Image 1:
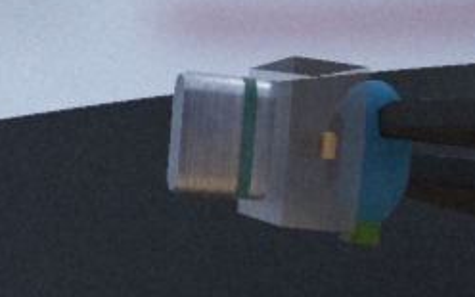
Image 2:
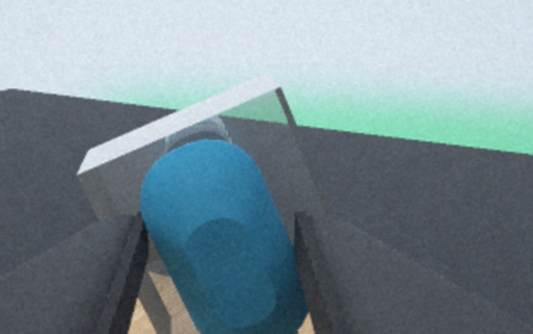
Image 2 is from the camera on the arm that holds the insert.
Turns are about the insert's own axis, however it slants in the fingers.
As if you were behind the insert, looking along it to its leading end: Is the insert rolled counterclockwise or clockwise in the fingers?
Counterclockwise
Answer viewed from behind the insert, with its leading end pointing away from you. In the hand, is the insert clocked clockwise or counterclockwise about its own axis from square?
Counterclockwise
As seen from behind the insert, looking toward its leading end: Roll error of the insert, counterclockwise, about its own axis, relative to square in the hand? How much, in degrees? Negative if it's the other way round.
23
